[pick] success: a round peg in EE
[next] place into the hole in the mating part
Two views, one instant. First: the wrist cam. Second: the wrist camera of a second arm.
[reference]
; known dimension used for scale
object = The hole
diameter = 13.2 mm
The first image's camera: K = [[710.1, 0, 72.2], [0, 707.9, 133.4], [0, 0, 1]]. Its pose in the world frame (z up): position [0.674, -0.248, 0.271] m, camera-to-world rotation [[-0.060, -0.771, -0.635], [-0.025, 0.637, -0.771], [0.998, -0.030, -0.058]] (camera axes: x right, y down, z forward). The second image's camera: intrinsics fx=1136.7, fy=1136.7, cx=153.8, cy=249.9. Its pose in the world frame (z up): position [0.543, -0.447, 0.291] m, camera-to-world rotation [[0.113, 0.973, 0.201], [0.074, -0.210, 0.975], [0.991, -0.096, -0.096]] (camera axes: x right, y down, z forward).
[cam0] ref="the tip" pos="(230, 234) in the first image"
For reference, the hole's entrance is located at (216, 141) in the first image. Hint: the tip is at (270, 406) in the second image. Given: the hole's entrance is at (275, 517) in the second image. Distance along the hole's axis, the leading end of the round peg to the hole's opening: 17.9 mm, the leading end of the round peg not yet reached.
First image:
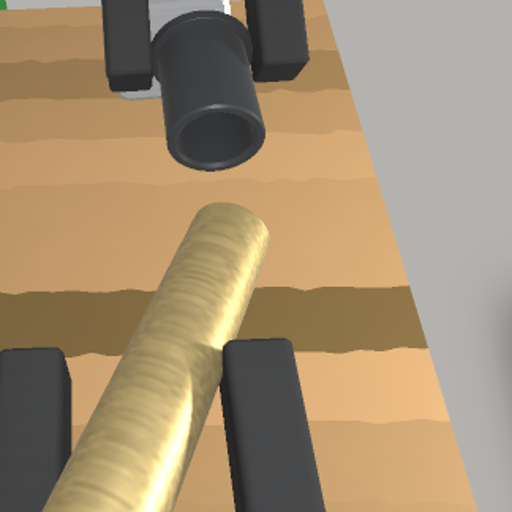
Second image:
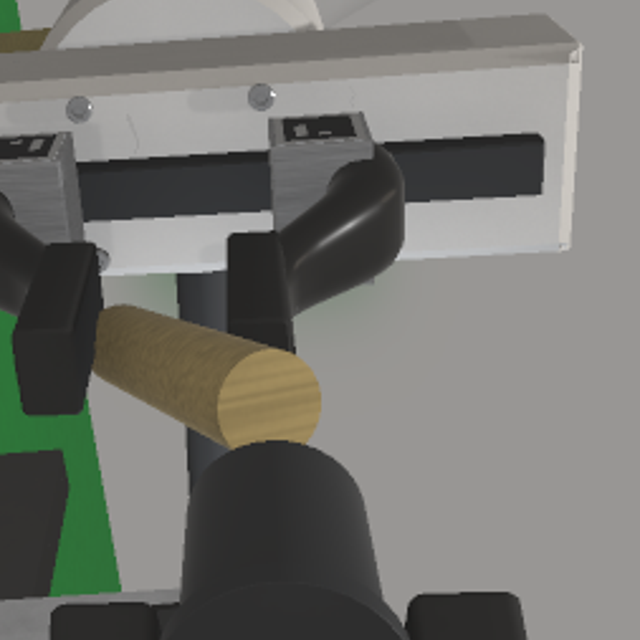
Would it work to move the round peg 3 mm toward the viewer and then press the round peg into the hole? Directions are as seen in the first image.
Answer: No. Swing the round peg's tail end 21° to the right and 18° away from the viewer, pivoting on its tip. Then make that move, and guide it straight in.
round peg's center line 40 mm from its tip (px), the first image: (140, 437)
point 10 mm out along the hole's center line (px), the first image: (223, 184)
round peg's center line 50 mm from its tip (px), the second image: (132, 348)
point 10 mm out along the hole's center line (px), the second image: (272, 465)
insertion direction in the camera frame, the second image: [-0.07, 0.33, -0.94]
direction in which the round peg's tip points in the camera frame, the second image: [0.32, 0.05, -0.95]
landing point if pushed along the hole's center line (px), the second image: (275, 490)
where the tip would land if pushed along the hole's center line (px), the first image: (216, 152)
